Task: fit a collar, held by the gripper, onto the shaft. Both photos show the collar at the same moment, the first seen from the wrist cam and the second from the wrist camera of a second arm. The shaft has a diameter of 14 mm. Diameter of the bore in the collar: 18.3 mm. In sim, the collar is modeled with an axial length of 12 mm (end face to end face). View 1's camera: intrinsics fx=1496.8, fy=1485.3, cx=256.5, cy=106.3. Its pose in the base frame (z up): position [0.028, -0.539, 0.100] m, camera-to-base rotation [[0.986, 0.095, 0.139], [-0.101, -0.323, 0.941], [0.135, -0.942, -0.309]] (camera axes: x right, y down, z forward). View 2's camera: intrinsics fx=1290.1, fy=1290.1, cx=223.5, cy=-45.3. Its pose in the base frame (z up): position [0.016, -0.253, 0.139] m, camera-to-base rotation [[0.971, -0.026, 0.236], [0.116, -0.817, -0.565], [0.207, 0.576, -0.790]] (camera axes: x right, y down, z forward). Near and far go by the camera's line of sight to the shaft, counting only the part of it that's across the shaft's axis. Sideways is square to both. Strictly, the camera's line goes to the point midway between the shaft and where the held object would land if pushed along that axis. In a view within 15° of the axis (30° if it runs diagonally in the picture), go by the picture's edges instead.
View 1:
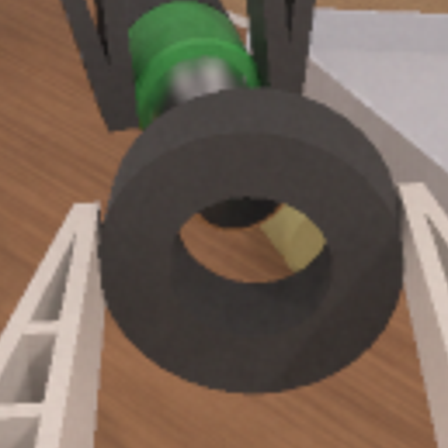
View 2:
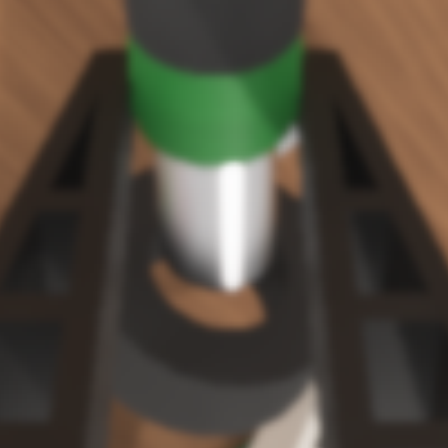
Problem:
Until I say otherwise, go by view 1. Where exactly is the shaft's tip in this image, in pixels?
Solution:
[239, 185]

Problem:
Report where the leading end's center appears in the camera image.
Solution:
[253, 216]

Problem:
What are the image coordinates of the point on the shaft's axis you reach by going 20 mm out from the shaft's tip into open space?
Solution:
[278, 269]

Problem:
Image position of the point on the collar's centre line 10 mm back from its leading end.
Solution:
[250, 260]

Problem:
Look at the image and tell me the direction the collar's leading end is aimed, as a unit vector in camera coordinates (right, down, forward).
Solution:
[0.03, -0.43, 0.90]

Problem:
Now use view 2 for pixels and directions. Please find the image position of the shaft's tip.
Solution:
[216, 246]

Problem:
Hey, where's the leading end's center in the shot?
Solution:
[220, 263]

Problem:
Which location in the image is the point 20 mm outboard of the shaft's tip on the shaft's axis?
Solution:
[217, 337]

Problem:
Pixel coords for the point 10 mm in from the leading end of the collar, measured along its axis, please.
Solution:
[201, 308]

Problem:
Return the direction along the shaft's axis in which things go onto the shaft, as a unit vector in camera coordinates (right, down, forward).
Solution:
[0.00, -0.75, -0.66]

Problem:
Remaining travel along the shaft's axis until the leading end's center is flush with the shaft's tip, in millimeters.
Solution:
6 mm

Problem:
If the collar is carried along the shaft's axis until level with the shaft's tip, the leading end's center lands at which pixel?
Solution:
[220, 237]

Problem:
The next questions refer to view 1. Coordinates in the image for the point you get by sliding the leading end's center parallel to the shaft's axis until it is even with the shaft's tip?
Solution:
[243, 195]

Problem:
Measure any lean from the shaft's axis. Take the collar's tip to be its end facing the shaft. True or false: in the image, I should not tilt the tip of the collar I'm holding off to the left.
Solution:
False

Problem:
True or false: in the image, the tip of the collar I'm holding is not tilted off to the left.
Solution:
True

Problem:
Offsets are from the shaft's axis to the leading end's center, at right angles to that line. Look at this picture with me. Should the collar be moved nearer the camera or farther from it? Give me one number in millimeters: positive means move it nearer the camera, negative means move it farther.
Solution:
+1 mm

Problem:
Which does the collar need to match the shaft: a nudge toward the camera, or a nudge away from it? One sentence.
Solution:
It needs a nudge toward the camera.

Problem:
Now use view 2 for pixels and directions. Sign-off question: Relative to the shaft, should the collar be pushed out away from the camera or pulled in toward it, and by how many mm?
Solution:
In toward the camera, 1 mm

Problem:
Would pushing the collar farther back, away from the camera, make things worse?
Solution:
Yes
